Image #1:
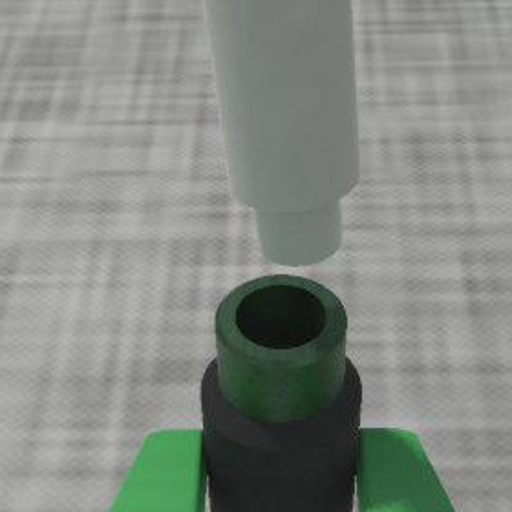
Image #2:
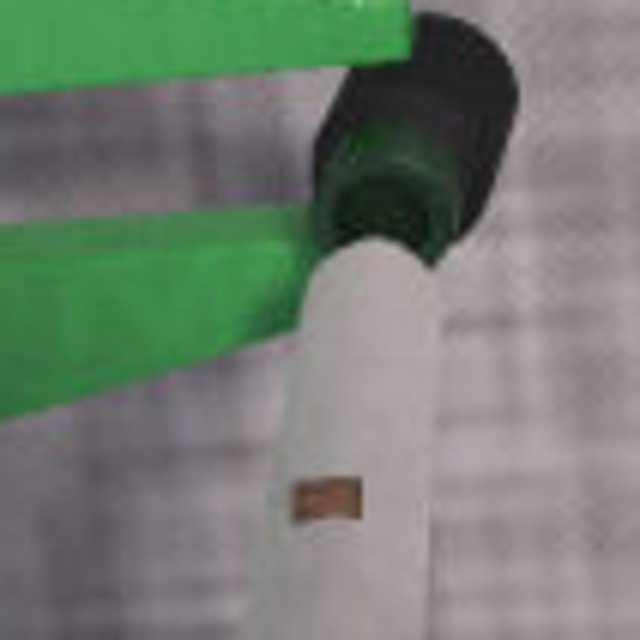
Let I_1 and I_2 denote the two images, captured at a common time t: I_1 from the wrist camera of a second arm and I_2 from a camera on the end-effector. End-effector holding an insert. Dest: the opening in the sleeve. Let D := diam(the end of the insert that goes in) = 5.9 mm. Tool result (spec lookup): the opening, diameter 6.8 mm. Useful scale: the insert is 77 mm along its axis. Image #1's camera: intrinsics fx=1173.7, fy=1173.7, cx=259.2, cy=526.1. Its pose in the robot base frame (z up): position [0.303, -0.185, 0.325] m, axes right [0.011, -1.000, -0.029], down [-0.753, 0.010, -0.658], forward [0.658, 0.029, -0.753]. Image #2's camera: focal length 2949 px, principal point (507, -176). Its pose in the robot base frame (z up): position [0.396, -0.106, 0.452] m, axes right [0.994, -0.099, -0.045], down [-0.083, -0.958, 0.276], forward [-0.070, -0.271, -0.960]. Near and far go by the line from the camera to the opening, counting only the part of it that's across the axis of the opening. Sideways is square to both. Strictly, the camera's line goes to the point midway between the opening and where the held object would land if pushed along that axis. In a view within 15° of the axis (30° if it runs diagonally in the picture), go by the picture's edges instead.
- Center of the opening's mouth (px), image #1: (280, 316)
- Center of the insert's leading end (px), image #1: (300, 243)
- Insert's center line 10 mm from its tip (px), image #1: (287, 107)
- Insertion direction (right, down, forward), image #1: [0.02, 0.59, 0.81]
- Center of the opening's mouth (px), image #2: (380, 221)
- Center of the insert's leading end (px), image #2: (376, 281)
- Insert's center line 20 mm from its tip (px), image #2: (361, 399)
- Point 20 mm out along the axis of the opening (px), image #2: (322, 361)
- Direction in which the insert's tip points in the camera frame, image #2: [0.00, -0.19, 0.98]
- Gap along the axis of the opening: 6.2 mm
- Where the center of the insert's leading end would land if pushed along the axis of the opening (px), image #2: (392, 239)
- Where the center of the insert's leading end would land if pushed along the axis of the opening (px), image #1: (299, 309)
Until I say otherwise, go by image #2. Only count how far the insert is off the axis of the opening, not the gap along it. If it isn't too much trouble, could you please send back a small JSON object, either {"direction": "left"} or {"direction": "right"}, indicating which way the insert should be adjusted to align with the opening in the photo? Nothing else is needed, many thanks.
{"direction": "left"}
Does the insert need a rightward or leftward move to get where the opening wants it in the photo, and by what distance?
Leftward, 1.2 mm
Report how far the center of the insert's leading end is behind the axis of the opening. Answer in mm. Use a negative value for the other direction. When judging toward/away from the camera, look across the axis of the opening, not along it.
+0.9
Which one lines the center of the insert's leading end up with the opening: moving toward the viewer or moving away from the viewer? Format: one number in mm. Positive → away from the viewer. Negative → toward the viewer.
-0.9
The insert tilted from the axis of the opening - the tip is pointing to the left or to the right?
Left
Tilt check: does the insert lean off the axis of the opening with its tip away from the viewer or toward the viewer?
Away
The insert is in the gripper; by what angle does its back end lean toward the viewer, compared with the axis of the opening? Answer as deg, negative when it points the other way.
+9
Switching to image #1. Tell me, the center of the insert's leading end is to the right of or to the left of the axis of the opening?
Right
